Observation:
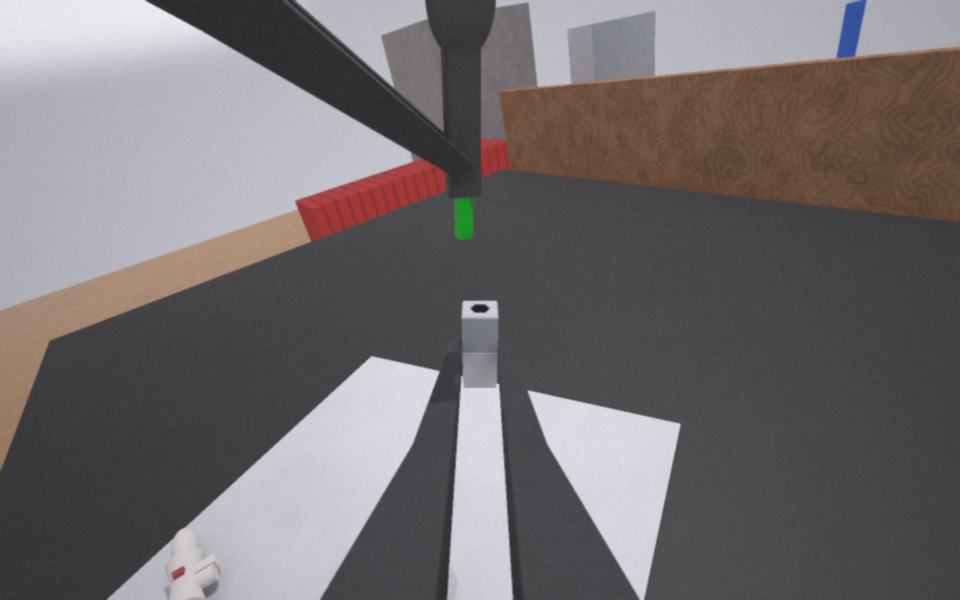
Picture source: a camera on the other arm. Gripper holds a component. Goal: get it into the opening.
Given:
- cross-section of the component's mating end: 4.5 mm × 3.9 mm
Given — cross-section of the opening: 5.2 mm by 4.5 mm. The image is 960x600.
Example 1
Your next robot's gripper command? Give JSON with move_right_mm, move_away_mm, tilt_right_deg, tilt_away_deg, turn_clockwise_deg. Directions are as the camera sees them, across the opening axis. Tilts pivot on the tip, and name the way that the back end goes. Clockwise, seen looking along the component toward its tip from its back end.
{"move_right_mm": 3.9, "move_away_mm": -0.3, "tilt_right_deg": 0, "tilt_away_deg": 0, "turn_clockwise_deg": 15}
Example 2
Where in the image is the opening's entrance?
(480, 308)
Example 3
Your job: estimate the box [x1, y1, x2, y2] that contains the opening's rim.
[470, 304, 489, 312]
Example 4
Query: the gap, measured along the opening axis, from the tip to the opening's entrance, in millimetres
20.5 mm
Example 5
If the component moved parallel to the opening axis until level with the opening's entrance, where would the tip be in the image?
(465, 308)
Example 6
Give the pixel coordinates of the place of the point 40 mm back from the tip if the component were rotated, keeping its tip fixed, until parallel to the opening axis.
(460, 48)
